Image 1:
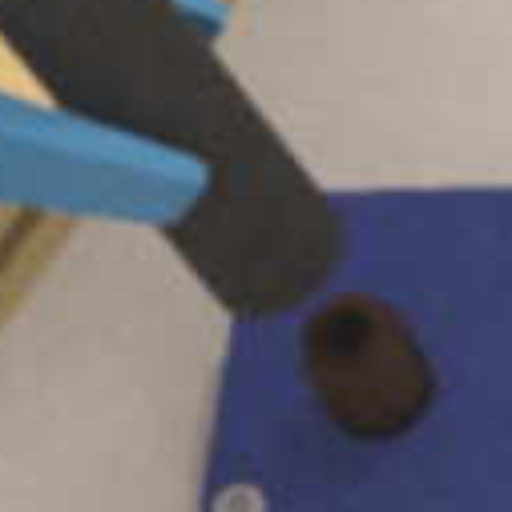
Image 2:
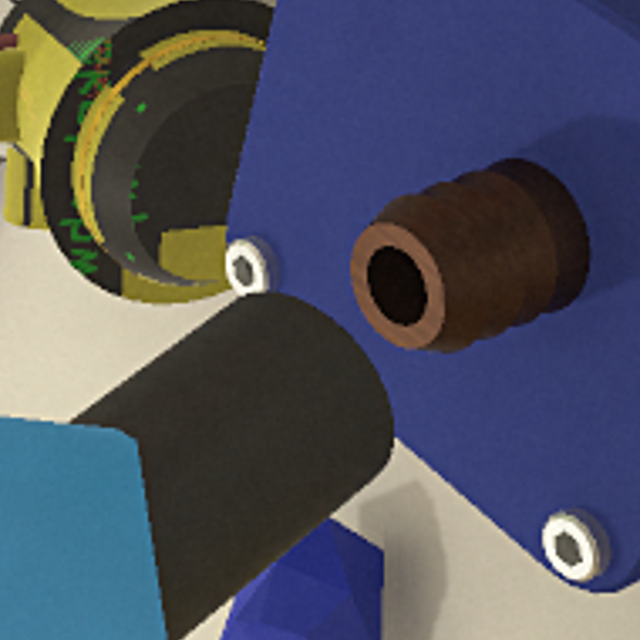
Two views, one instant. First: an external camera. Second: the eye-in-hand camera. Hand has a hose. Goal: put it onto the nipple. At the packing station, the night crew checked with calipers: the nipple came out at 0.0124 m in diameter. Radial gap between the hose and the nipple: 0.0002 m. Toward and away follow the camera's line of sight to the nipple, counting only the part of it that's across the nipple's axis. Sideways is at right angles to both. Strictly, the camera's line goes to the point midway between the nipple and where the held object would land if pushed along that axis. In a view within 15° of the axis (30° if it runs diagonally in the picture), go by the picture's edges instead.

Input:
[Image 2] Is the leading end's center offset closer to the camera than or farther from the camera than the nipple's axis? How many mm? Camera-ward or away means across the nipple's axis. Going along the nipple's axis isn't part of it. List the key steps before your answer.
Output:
Image 2: leading end at (304, 388), nipple at (396, 286)
Image 1: leading end at (279, 259), nipple at (344, 331)
Let g be the gap along the axis, d the offset away from image 2's camera, and s the offset downward in image 2
s ≈ 4.4 mm
In image 2 it looks 8.6 mm out along the axis: 0.76 g + 0.65 d - 0.01 s = 8.6
In image 1 it looks -2.0 mm across the axis (right is positive): 0.96 d - 0.27 s = -2.0
Solving: g = 12.1 mm, d = -0.8 mm
Final answer: closer, 0.8 mm

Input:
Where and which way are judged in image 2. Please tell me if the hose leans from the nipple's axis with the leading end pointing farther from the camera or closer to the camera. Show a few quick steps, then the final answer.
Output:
If it were straight, the hose would be seen about 53° from end-on
It's seen about 52° from end-on
Its rear end leans 53 - 52 = 1° closer to the camera, so its leading end points farther from the camera
Final answer: farther

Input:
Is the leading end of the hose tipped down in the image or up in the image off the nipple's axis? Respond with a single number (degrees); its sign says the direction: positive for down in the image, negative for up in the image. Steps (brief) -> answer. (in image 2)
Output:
Leading end at (304, 388)
10 mm back along its center line: (213, 459)
If it were straight, that would be at (196, 431)
The difference has a component of 32.1 px down in the image
At about 14.59 px/mm, that's 32.1 / 14.59 = 2.2 mm
Its rear end leans asin(2.2 / 10) = 13° that way, so its leading end points up in the image
Final answer: -13

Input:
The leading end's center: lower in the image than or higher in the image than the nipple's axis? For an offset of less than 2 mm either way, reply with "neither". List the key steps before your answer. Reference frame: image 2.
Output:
Leading end at (304, 388), nipple at (396, 286)
Gap along the axis ≈ 12.0 mm
Pushed straight on, it lands at (426, 339)
Its miss has a component of 60.3 px down in the image
Scale that way ≈ 13.62 px/mm
Offset = 60.3 / 13.62 = 4.4 mm
Final answer: lower
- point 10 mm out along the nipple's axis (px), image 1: (317, 285)
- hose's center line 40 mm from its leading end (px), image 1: (95, 28)
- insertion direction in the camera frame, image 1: [0.30, 0.48, 0.83]
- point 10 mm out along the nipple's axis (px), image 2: (295, 324)
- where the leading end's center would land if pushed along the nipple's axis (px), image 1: (312, 314)

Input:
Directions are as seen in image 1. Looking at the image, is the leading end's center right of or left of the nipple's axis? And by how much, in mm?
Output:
left, 2.0 mm

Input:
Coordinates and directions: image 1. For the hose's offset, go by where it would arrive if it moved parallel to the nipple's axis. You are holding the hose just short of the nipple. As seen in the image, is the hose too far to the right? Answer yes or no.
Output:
No
